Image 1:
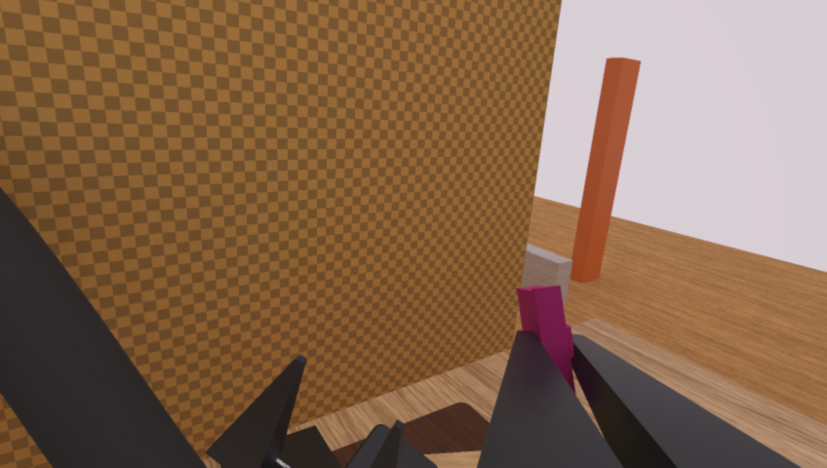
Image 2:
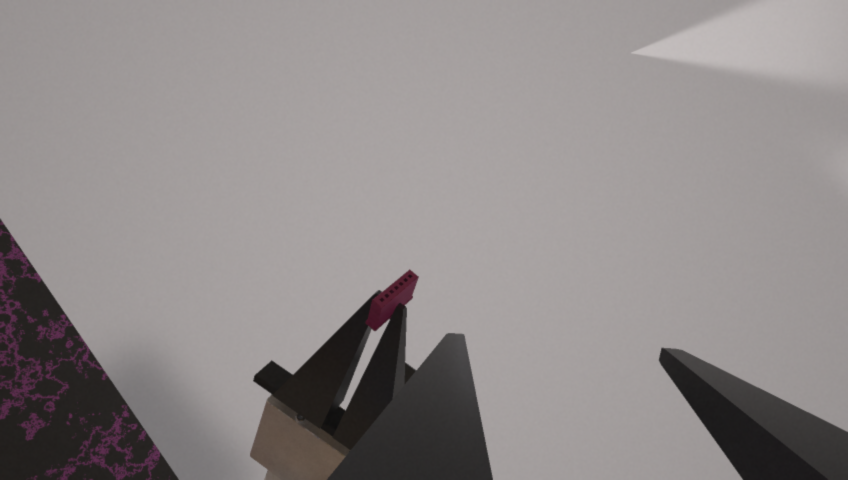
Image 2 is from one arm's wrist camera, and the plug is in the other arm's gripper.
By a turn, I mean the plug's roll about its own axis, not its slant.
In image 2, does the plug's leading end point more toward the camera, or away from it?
toward
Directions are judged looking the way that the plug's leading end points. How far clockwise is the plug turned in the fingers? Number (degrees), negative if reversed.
-11
